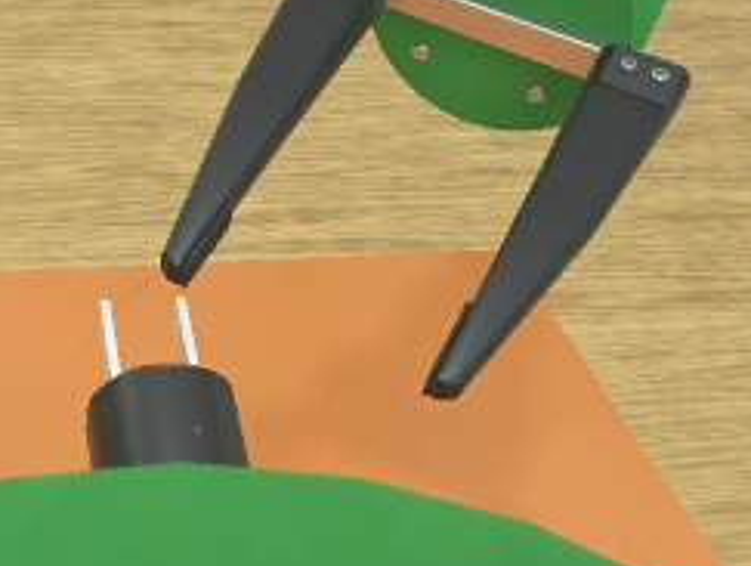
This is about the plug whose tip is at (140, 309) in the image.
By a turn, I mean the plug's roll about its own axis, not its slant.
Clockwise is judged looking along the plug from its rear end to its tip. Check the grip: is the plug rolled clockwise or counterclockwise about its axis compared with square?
clockwise
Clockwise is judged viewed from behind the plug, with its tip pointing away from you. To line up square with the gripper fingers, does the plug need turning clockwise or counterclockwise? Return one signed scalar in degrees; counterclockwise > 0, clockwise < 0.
7
